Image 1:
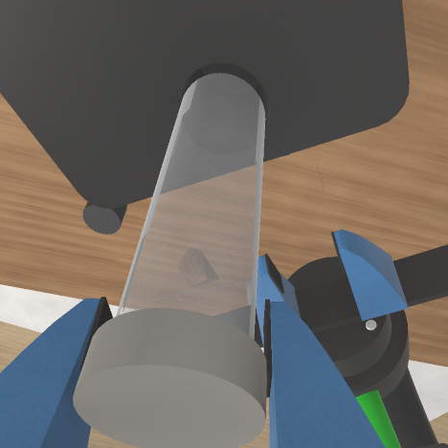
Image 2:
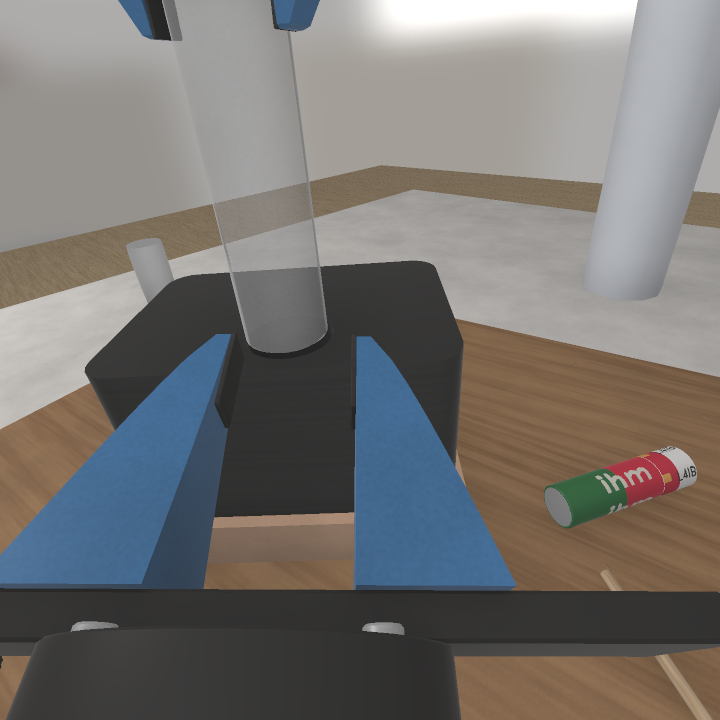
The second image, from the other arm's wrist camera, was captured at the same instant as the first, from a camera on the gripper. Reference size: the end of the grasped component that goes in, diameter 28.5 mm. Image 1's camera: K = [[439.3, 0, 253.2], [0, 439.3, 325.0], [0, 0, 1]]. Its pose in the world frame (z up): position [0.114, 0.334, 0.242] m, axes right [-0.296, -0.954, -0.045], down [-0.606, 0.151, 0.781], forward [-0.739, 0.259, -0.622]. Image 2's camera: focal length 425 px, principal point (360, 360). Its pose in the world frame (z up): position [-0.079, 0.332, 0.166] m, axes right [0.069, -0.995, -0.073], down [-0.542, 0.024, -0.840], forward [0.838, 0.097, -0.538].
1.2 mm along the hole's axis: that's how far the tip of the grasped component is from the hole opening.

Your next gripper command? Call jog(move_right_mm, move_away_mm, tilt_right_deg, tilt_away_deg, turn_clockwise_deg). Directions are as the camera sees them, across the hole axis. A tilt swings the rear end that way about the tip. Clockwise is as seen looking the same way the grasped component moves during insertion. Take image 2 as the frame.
jog(0.7, 0.6, 0, 0, 0)
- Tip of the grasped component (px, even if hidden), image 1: (223, 116)
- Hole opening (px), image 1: (224, 112)
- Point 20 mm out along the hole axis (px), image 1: (218, 143)
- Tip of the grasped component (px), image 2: (287, 333)
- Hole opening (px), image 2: (290, 335)
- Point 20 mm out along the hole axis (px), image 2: (280, 282)
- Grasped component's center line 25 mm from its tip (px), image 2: (275, 265)
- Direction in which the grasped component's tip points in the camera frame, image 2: [0.07, 0.84, 0.54]
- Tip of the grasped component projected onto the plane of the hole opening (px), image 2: (288, 336)
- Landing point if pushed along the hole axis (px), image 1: (223, 115)
